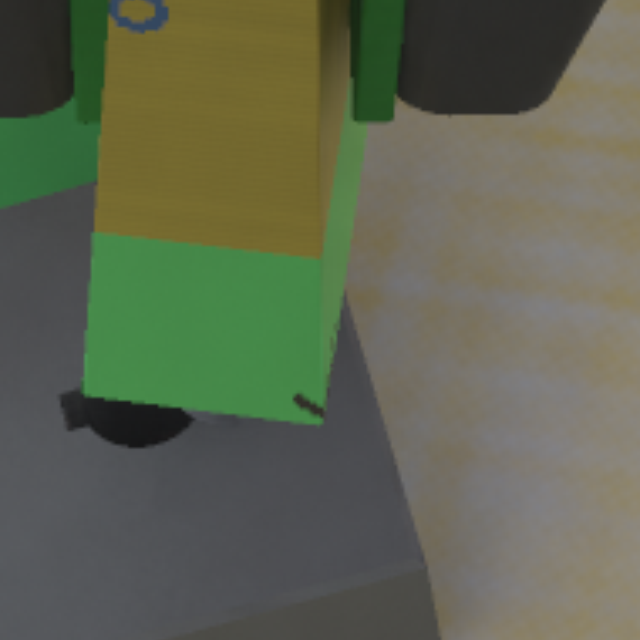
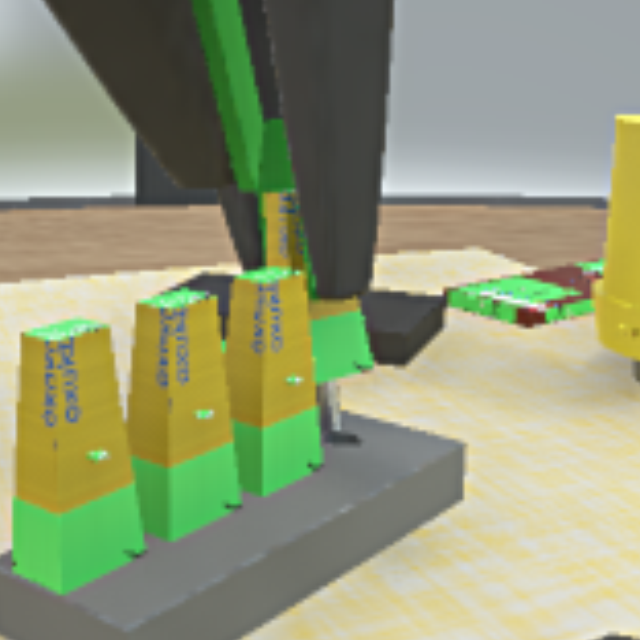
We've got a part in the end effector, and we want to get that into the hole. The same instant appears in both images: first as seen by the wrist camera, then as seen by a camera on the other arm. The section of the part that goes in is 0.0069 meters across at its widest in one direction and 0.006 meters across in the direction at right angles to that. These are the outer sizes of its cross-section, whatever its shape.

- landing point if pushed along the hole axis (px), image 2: x=326, y=432
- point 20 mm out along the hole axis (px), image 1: x=64, y=173
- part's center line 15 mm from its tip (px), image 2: x=317, y=352
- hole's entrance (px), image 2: x=341, y=438
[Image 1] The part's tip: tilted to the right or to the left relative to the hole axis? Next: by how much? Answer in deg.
10 deg left
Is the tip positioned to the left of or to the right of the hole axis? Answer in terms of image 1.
right
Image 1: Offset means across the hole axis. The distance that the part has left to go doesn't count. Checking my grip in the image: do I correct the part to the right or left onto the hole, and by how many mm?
Left, 4.3 mm
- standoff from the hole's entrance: 0.6 mm
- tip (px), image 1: x=225, y=379
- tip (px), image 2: x=326, y=429
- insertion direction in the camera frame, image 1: [0.19, 0.42, 0.89]
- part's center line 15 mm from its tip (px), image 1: x=229, y=205
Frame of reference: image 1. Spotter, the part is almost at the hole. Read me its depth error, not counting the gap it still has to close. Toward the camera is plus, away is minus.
+1.3 mm
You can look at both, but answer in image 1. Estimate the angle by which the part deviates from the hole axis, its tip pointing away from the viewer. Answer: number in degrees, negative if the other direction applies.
0
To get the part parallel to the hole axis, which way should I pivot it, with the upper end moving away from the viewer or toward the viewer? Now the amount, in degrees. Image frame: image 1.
0 deg
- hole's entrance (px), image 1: x=142, y=390
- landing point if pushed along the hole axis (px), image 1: x=227, y=385
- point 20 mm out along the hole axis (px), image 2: x=344, y=336
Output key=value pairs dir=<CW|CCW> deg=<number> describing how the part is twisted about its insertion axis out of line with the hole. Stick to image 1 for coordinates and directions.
dir=CW deg=21
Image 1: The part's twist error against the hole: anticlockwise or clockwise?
The twist error is clockwise.
